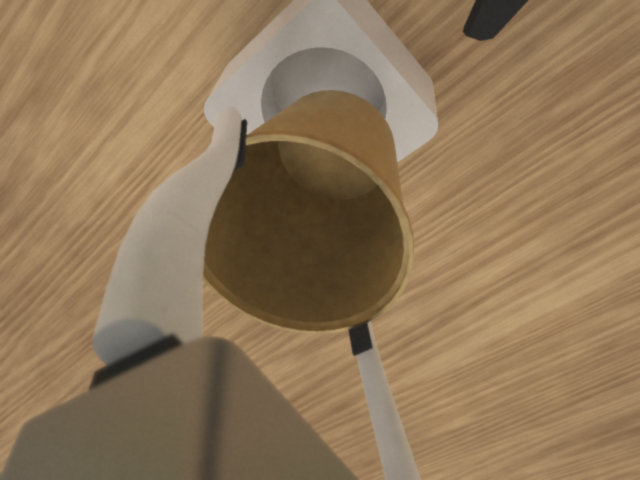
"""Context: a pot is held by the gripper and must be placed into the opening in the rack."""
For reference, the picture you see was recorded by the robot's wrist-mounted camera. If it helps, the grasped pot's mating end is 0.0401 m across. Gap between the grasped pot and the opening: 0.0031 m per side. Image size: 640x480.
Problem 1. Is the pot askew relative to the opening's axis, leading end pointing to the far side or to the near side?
Far side
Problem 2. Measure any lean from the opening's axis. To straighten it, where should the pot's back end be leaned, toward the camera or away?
It should be leaned away from the camera.
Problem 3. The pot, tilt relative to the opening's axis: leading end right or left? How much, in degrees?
Right, 7 degrees
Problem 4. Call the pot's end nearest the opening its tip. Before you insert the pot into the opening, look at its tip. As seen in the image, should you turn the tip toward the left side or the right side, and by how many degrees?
The left side, 7 degrees
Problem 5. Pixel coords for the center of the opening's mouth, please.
[323, 109]
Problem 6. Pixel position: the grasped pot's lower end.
[334, 148]
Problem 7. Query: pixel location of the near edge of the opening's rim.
[333, 48]
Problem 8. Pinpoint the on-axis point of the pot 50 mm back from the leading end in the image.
[297, 233]
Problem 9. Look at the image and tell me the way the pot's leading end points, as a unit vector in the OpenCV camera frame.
[0.21, -0.57, 0.79]
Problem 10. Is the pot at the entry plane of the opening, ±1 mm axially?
No
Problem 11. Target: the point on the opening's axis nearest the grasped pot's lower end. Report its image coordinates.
[315, 146]
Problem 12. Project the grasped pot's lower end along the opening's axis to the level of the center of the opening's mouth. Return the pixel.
[340, 111]
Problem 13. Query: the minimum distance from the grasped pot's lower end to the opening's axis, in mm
6.3 mm
